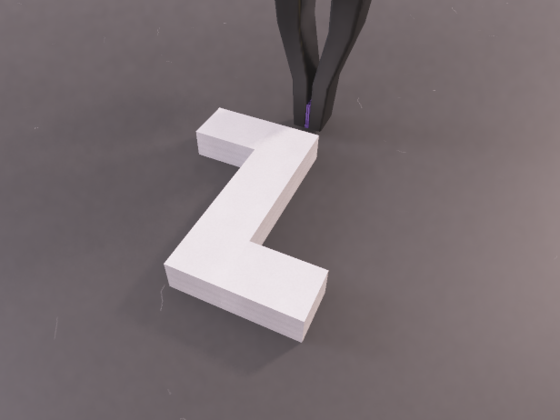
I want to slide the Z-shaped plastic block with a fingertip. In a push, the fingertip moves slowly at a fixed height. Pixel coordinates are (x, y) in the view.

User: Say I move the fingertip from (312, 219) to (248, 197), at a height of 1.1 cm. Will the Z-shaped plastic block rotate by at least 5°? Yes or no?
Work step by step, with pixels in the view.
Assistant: In the view, it goes mostly left.
The center of mass is at (252, 202). Projected to the push's height, it's at (252, 197).
The push's line passes through the center of mass.
Pushing left, through the center of mass, slides it with almost no turn.
Answer: No
